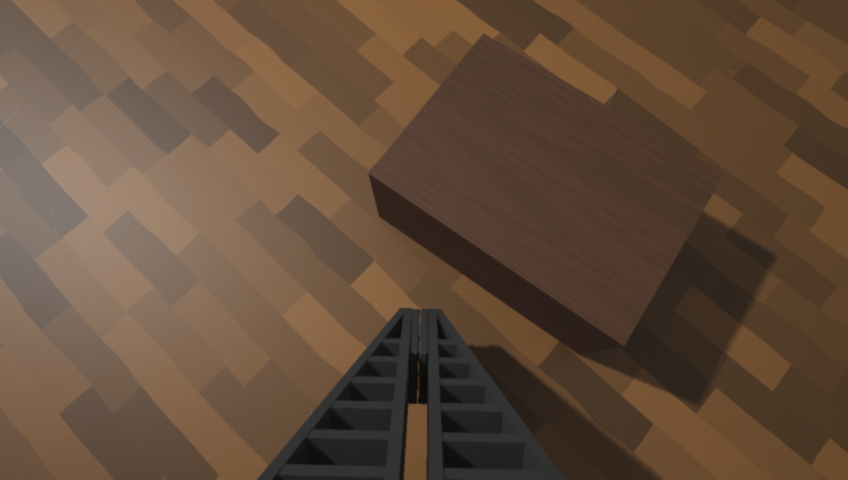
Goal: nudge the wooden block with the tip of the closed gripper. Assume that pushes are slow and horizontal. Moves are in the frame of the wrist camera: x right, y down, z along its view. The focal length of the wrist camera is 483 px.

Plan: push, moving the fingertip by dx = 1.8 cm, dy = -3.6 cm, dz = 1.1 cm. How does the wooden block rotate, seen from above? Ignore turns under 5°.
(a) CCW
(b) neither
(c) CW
c

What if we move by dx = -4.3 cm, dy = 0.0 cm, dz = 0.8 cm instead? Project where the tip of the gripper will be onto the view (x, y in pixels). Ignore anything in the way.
[274, 326]

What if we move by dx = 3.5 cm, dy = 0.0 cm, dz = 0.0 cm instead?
[547, 331]

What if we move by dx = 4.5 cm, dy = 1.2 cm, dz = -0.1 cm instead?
[585, 376]

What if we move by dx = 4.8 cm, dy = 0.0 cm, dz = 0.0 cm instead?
[593, 331]

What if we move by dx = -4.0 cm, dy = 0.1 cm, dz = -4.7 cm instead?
[193, 385]
